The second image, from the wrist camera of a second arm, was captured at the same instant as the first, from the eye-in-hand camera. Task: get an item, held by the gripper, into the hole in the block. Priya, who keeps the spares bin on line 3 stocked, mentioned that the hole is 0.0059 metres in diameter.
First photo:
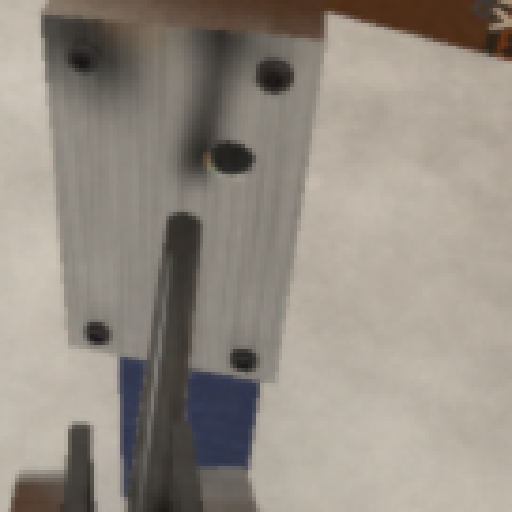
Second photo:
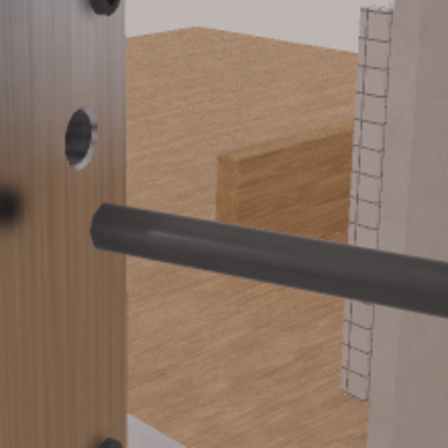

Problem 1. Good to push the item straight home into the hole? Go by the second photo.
Not yet. Swing the item's back end 2.6 degrees closer to the camera, pivoting on its tip. Shift the item 8.7 mm up in the image and 2.5 mm farther from the camera. Then guide it straight in.
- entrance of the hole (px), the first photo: [230, 161]
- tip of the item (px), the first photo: [184, 223]
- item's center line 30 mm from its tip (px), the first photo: [159, 440]
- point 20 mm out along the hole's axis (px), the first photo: [216, 280]
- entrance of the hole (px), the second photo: [81, 137]
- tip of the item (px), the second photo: [99, 225]
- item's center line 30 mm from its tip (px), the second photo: [396, 280]
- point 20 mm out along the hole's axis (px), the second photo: [257, 163]
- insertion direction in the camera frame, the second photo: [-0.85, -0.13, 0.51]
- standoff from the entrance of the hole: 5.2 mm
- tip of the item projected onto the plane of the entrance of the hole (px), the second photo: [56, 217]
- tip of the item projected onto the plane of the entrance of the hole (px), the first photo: [188, 195]
